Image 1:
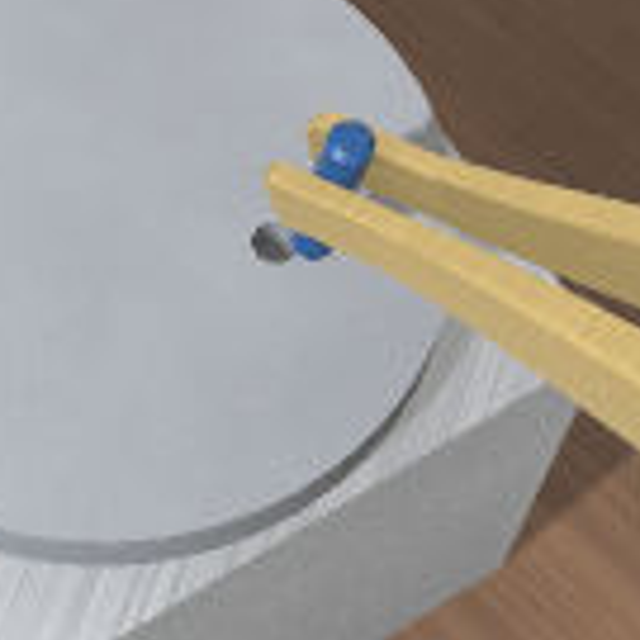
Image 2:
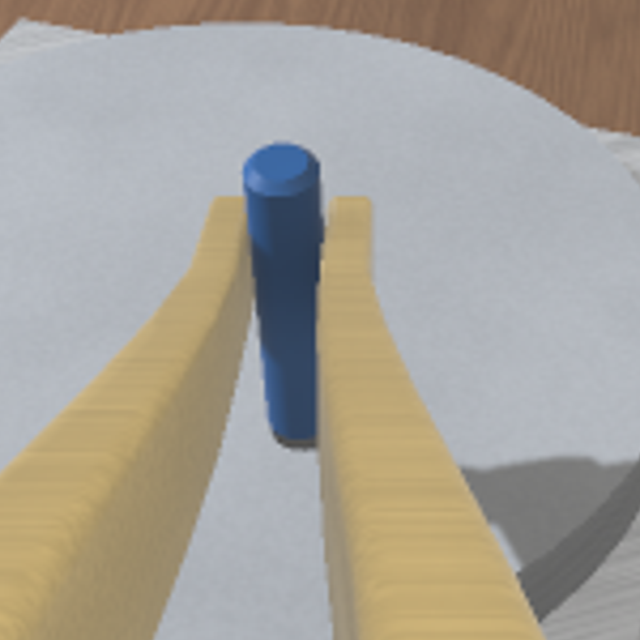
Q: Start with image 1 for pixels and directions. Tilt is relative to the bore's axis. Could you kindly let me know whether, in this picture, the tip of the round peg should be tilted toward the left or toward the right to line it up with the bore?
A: The tip should be tilted toward the right.
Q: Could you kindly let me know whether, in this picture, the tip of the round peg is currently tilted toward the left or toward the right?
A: The tip is tilted toward the left.
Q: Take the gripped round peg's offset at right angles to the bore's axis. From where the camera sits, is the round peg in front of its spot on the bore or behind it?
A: in front
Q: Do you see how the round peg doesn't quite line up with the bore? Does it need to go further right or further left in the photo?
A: It needs to go further left.
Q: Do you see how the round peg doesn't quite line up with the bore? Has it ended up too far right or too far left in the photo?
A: It's ended up too far right.
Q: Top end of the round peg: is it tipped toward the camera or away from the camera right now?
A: toward
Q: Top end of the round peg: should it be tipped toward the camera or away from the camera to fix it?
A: away
